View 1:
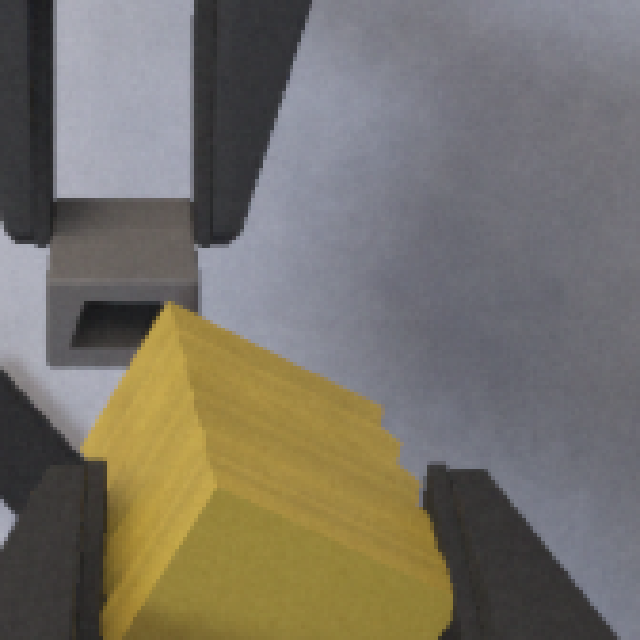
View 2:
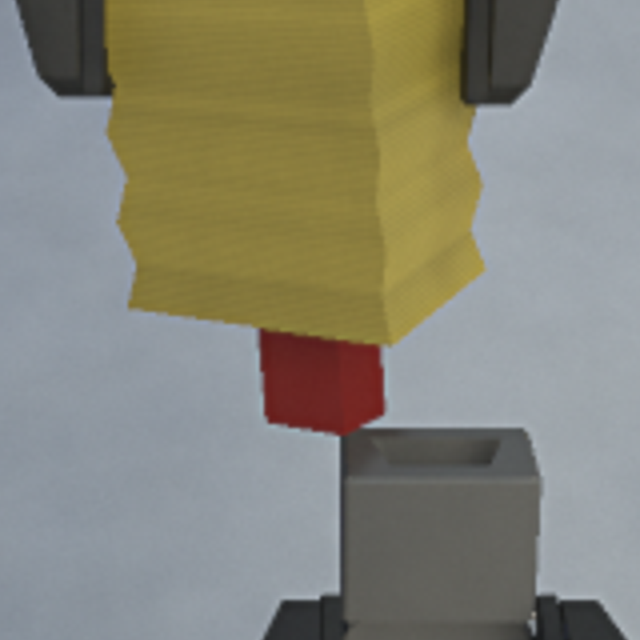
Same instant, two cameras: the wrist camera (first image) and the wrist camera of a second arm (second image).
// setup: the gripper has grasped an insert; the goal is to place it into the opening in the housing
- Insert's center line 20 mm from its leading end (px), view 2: [298, 167]
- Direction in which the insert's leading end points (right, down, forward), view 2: [0.07, 0.93, 0.37]
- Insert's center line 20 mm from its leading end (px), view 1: [247, 481]
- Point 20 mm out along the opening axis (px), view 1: [121, 427]
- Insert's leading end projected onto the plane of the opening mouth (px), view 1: [216, 374]
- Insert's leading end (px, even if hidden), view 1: [217, 376]

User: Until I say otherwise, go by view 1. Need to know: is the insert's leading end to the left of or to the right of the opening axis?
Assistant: Right

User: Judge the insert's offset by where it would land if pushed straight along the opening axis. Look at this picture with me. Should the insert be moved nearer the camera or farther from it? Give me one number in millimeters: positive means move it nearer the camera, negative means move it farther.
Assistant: +5.5 mm

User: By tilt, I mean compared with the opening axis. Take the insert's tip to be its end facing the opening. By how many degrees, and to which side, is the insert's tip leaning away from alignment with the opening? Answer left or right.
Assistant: 4 degrees, left

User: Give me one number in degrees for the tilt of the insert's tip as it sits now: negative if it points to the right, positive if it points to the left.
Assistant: +4°

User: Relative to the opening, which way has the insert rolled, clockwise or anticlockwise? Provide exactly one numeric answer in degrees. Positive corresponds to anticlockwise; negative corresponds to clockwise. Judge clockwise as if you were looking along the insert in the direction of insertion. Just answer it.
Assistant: -29

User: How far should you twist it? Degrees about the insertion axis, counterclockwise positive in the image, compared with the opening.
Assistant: +29
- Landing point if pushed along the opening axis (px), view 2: [318, 424]
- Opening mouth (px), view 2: [438, 451]
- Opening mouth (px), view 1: [122, 325]
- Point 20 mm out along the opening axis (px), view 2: [445, 191]
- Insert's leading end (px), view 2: [318, 419]

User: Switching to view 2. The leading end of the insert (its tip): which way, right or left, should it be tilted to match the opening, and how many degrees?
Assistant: Left, 4°

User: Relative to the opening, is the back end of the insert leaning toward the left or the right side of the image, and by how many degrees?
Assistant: Toward the left side, 4 degrees
